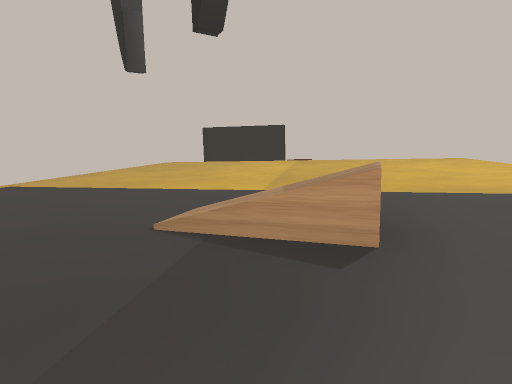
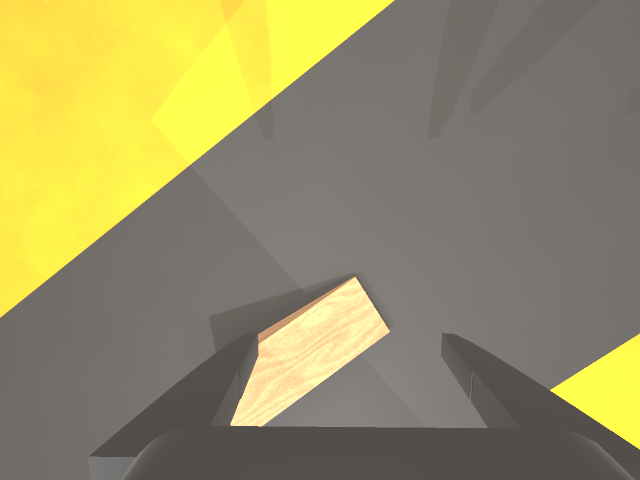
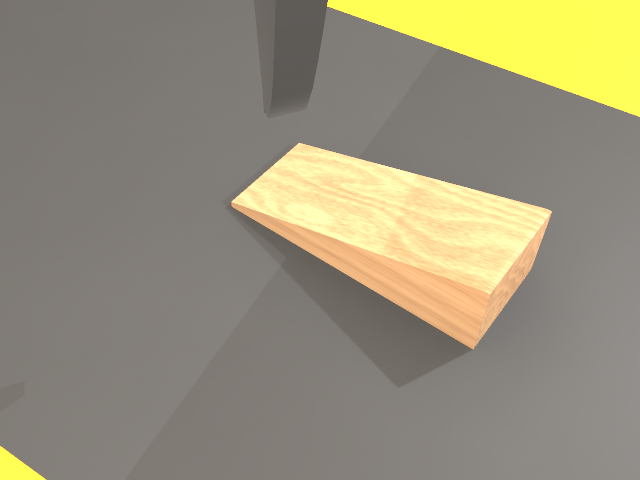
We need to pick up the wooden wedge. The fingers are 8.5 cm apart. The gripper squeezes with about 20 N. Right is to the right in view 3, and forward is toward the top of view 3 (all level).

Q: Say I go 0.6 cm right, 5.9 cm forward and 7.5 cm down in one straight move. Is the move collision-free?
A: Yes
